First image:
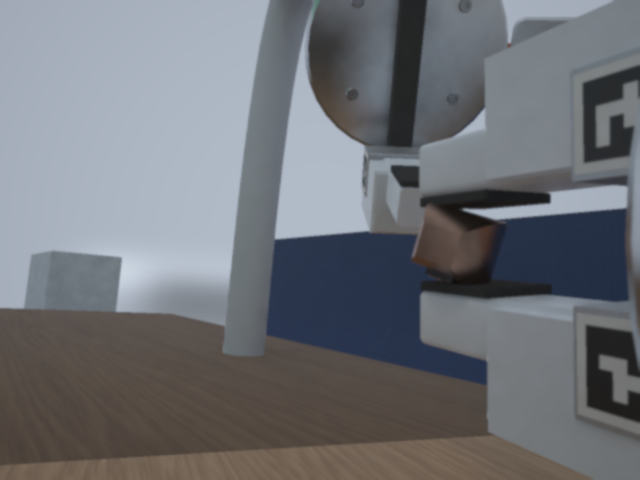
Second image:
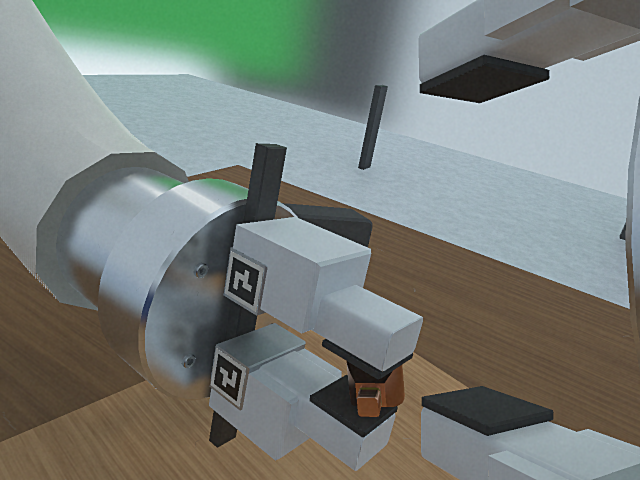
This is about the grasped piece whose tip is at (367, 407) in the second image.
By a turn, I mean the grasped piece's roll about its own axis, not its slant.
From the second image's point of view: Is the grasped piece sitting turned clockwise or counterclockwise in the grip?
Counterclockwise

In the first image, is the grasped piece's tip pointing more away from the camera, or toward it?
Away

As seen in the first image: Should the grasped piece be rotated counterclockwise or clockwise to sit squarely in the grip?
Counterclockwise
